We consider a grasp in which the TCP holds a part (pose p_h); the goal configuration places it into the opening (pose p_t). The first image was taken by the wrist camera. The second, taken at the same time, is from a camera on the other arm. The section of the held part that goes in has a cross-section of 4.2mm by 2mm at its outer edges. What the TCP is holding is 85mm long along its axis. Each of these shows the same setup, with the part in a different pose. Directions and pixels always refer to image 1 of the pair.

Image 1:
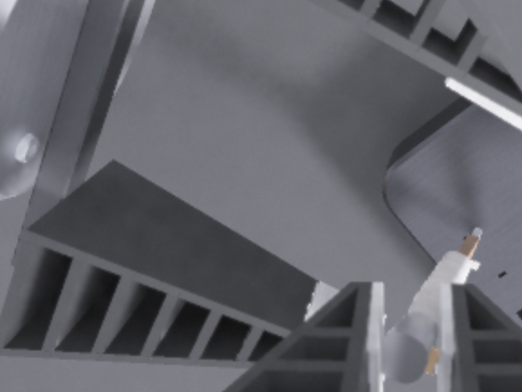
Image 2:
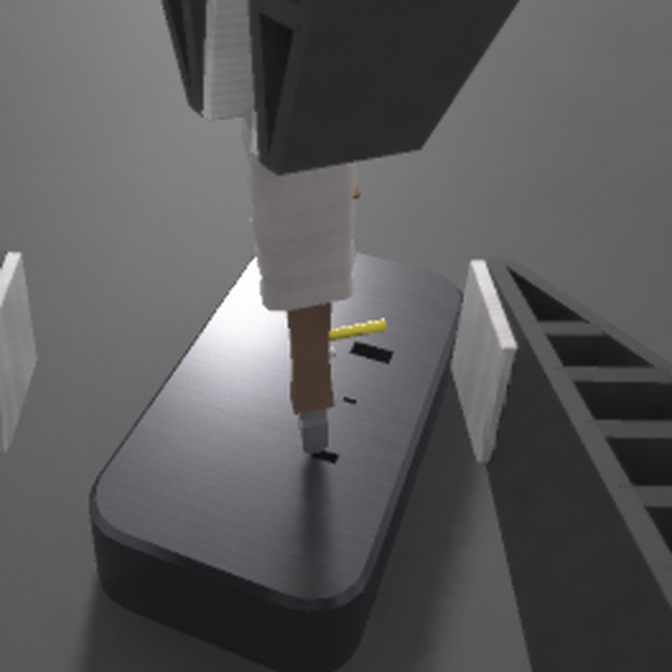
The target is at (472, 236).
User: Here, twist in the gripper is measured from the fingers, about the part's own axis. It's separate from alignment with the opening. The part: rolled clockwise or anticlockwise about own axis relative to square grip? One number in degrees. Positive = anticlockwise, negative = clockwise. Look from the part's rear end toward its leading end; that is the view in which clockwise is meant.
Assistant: -20
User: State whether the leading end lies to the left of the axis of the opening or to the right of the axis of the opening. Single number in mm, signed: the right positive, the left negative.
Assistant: 1.4
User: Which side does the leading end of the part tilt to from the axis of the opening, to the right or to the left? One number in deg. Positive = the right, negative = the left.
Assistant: 8
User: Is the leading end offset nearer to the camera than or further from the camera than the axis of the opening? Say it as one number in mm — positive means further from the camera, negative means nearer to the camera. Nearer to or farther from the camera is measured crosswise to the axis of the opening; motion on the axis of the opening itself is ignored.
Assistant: -1.0
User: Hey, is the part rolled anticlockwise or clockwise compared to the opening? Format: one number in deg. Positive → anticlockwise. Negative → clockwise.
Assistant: 32

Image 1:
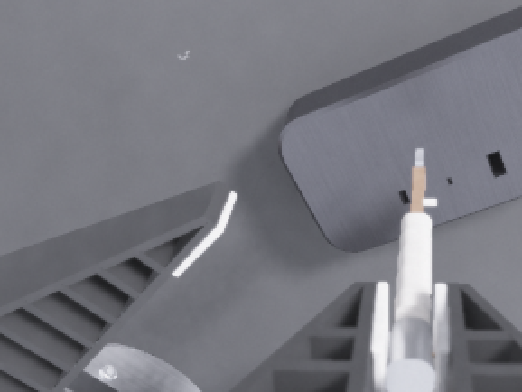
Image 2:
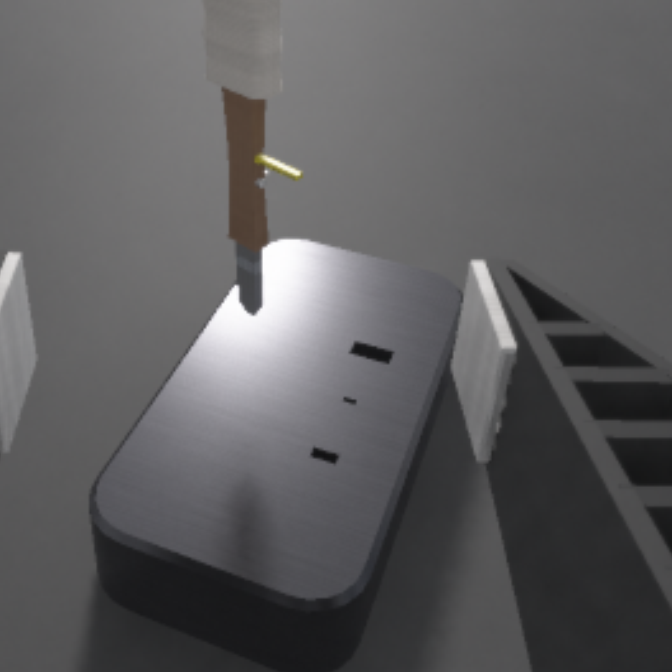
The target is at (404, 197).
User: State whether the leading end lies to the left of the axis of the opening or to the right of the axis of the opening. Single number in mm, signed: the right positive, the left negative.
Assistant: 4.4
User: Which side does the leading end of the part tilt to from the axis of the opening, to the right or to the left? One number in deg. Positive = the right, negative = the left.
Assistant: 2
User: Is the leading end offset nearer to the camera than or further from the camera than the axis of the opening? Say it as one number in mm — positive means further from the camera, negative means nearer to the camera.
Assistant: -21.5

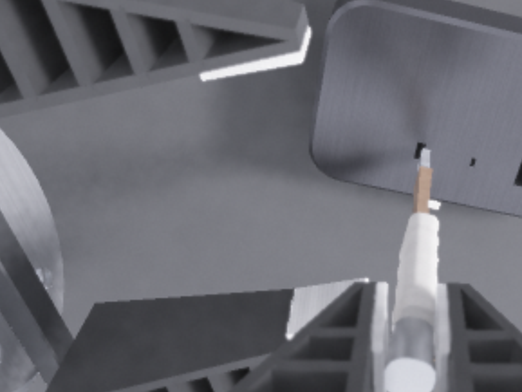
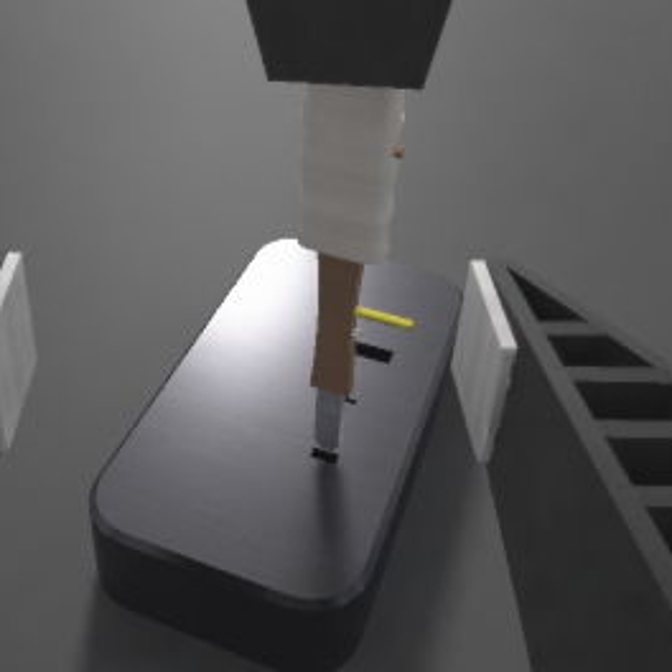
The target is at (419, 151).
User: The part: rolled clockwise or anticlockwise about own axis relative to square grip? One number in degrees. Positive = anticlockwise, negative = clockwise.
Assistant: -13
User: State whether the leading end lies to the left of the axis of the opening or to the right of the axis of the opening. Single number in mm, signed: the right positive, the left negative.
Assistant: 1.2
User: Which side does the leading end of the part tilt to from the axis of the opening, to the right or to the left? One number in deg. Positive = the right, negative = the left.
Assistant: 3
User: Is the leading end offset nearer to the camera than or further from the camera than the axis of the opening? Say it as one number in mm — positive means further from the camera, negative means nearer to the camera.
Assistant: 0.3
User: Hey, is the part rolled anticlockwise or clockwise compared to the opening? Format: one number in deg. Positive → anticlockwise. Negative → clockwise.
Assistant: -1

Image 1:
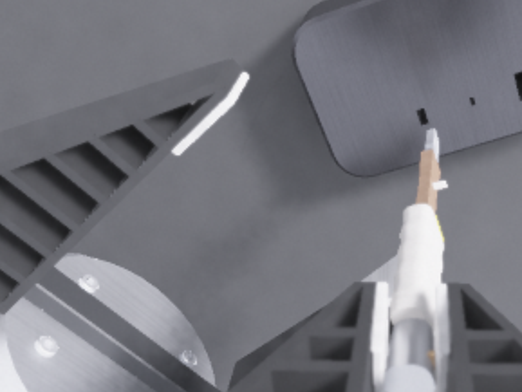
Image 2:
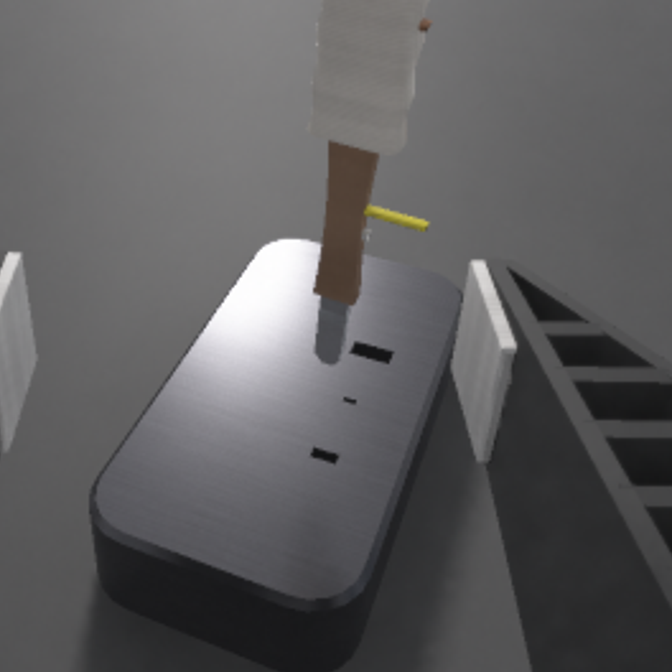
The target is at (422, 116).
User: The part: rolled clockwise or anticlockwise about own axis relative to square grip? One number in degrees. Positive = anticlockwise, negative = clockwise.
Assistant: 17
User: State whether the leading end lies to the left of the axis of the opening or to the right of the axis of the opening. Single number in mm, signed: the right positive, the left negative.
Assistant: 2.7
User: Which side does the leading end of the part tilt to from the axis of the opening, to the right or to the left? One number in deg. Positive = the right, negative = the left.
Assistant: 4
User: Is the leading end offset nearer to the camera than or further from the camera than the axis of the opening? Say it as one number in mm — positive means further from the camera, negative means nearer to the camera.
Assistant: -2.6
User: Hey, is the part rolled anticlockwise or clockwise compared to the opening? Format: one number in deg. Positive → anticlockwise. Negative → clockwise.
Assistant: -2

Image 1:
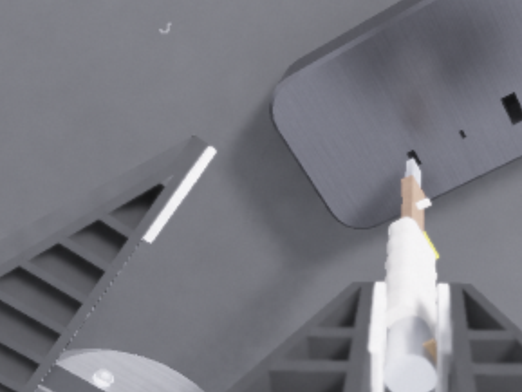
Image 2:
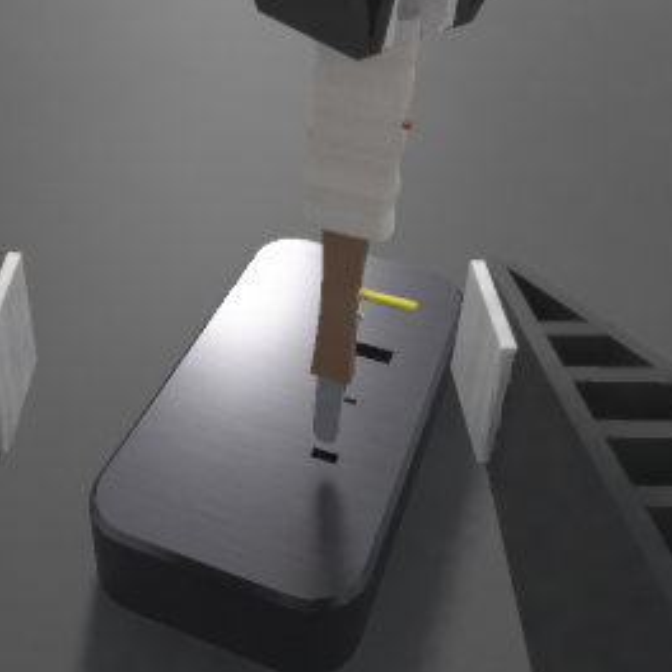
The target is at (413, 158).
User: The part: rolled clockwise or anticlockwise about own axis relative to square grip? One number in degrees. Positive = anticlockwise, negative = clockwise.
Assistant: 29
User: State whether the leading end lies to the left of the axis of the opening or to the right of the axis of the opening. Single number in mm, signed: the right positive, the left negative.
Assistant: 0.0
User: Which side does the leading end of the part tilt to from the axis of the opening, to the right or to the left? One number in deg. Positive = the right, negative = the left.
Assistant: 0
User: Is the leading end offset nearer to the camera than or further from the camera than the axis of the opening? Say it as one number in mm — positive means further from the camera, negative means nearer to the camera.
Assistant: -0.1
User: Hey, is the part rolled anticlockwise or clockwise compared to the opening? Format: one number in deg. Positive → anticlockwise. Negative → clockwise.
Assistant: 0
